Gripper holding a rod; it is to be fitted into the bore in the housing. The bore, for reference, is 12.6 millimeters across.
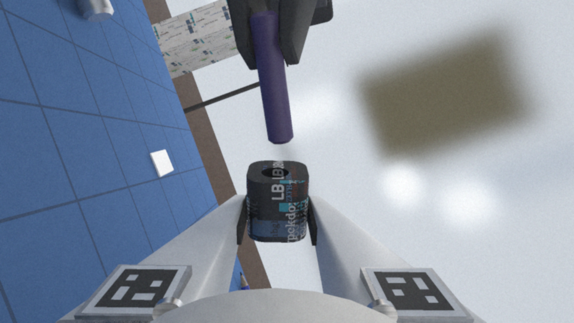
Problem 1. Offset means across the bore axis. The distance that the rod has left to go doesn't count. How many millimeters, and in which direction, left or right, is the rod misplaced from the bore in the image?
2.6 mm, right
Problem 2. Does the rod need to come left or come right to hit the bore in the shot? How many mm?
Left, 2.6 mm
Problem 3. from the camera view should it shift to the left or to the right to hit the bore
to the left
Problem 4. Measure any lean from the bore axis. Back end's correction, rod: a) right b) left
a
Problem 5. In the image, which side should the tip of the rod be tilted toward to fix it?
Left
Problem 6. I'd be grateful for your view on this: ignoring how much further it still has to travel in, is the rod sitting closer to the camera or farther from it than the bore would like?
farther
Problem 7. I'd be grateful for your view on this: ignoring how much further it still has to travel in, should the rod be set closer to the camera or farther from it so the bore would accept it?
closer
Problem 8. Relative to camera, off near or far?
Far
